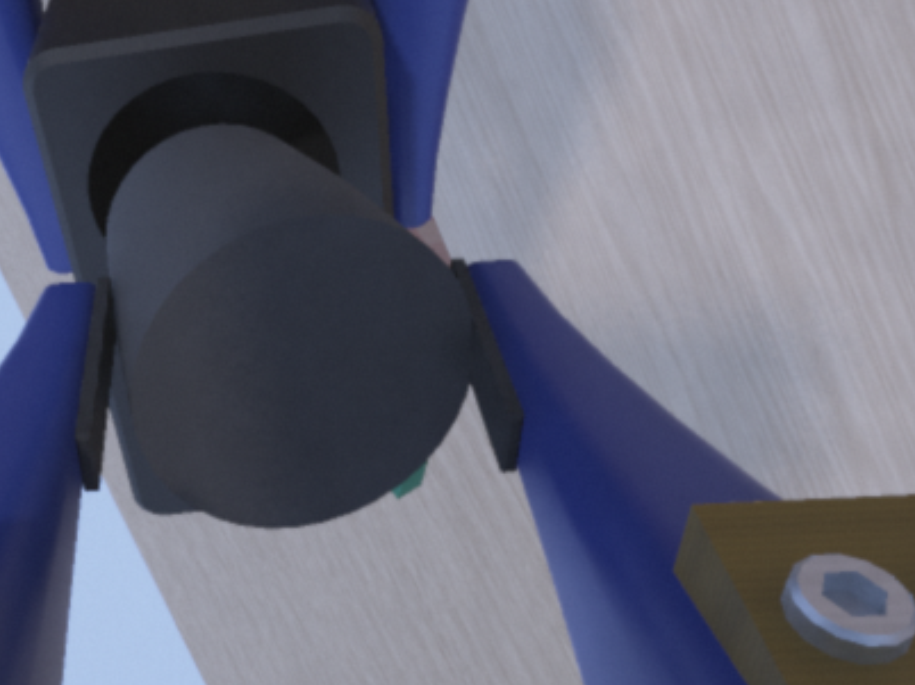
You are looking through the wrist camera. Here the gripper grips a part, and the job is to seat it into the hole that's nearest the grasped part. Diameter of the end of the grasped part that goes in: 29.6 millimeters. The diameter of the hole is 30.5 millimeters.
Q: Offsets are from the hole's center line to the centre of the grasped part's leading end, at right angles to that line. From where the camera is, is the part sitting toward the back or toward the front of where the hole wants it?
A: back
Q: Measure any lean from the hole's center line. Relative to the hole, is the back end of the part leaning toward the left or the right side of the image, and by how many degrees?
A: Toward the right side, 12.4 degrees
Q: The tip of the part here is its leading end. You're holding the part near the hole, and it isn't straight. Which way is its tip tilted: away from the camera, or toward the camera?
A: away
